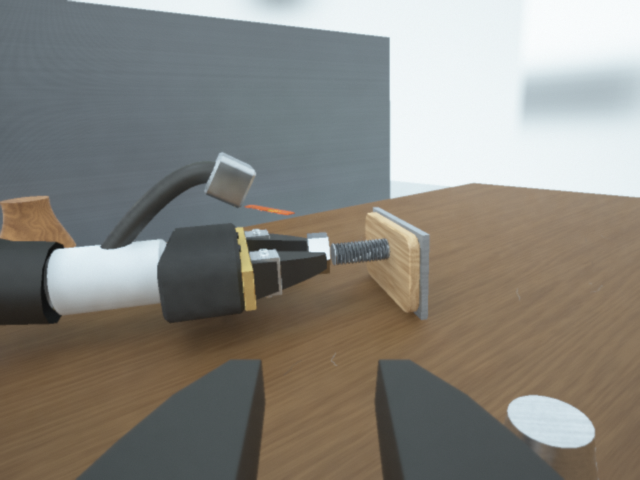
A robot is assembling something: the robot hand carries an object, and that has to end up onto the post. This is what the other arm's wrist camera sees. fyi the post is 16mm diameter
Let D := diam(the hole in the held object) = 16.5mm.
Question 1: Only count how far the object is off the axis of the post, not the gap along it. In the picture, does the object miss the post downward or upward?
It misses upward in the picture.

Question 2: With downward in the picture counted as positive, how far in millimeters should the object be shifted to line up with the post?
+1.8 mm

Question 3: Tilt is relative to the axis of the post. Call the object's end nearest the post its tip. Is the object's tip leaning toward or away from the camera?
It's leaning toward the camera.

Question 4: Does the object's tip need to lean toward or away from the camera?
It needs to lean away from the camera.
